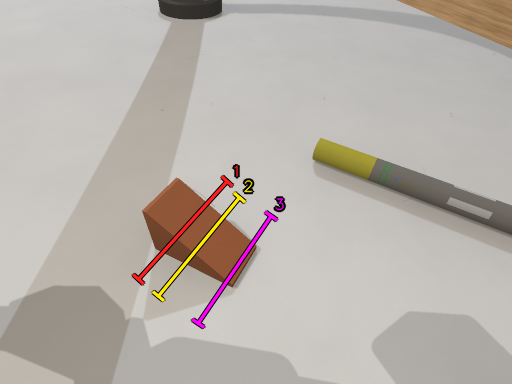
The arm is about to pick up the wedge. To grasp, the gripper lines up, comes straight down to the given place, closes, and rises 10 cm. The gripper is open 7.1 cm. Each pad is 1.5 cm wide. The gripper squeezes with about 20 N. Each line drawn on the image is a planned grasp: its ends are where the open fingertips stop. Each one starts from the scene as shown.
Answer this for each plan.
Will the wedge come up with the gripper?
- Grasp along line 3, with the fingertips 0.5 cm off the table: Yes
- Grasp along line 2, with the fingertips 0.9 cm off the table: Yes
